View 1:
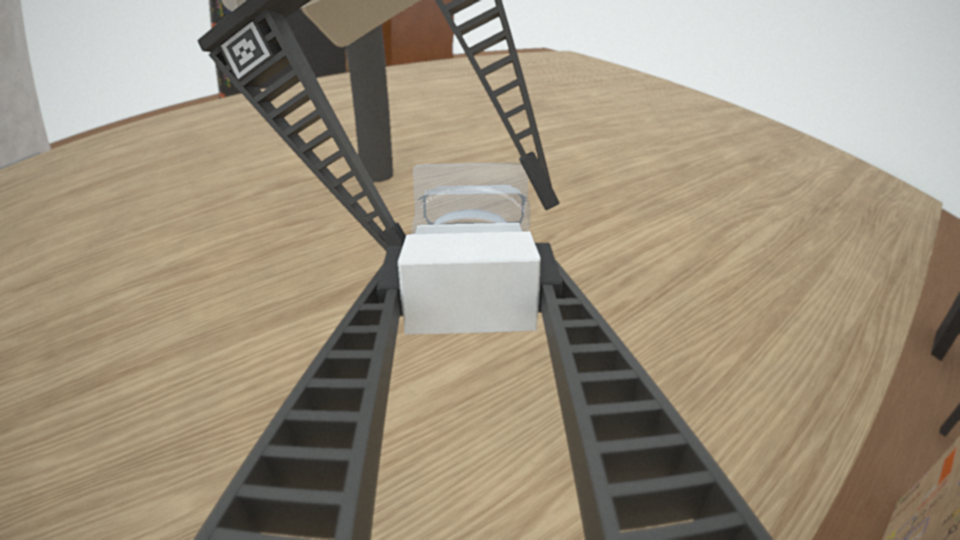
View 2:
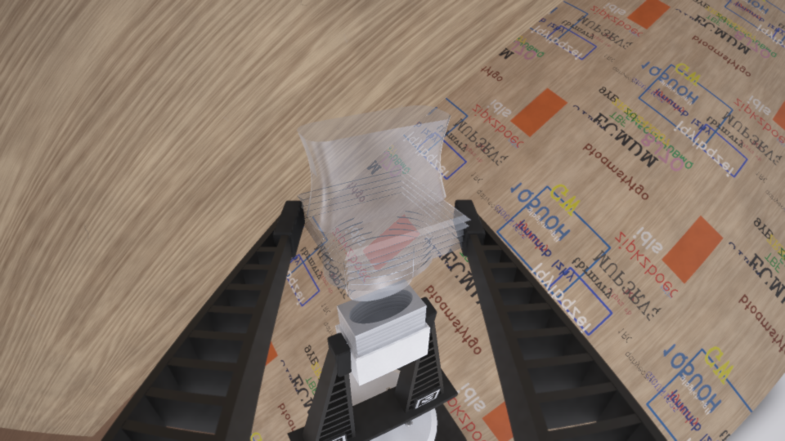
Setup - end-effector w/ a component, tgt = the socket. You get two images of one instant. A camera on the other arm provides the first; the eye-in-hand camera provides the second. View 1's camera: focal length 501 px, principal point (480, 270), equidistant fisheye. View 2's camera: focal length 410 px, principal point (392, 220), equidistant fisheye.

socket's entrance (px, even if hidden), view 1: (468, 250)
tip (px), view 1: (468, 237)
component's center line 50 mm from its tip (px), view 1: (473, 207)
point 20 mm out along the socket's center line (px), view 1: (468, 228)
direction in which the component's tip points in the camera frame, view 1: [-0.02, 0.31, -0.95]
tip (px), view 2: (380, 286)
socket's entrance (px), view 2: (381, 305)
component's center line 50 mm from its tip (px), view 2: (377, 150)
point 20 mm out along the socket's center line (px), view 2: (380, 266)
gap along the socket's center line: 10.5 mm
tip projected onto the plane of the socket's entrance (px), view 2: (381, 306)
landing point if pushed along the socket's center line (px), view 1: (468, 249)

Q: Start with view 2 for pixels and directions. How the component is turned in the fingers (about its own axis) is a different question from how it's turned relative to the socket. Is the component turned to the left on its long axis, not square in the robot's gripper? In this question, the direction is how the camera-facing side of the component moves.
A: no

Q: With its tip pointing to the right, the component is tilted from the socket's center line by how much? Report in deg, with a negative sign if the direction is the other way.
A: 0

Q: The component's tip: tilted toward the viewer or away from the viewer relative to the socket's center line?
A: toward

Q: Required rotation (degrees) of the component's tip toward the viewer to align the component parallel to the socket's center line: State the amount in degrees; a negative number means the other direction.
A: -6
